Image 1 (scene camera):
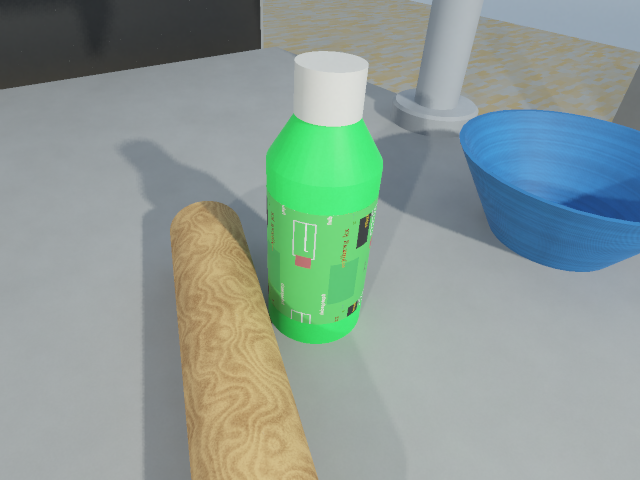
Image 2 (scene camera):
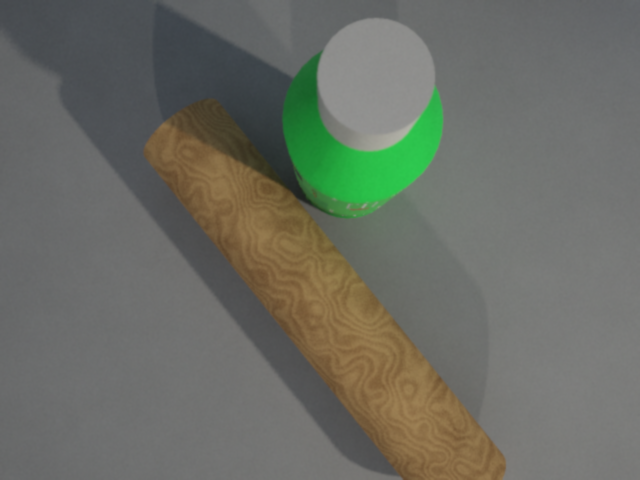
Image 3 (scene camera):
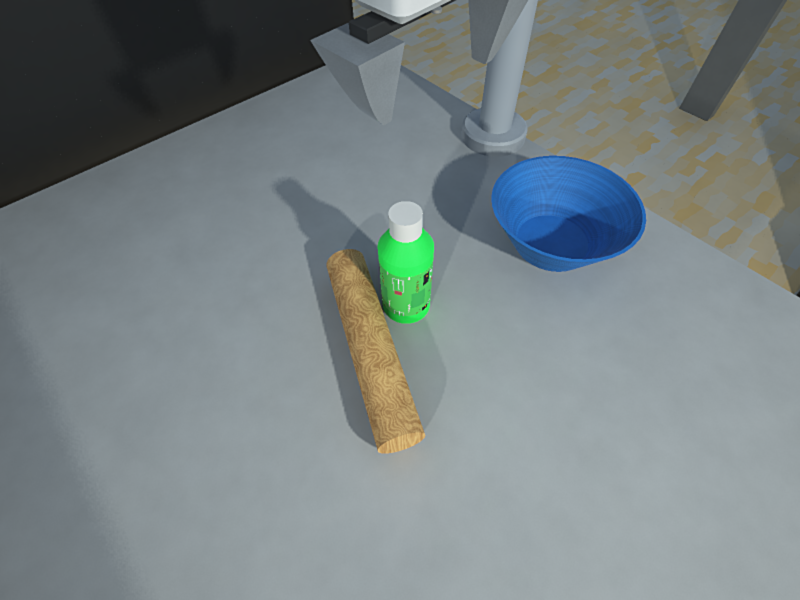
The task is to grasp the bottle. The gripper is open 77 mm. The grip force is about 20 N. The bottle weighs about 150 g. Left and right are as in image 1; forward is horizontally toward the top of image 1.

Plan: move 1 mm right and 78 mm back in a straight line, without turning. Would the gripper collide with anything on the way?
No.
